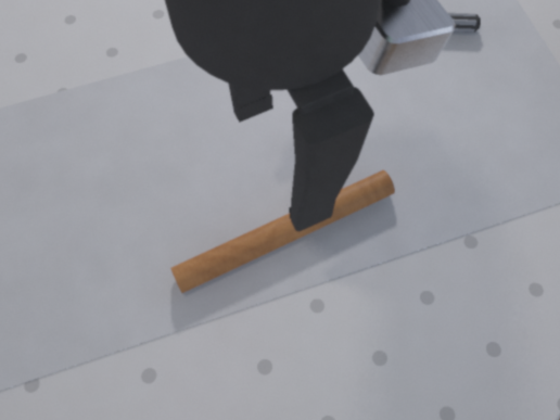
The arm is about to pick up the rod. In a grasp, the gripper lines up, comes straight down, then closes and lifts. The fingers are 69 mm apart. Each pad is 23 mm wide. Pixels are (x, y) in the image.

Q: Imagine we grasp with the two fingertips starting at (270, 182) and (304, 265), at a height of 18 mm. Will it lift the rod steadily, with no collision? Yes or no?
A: No
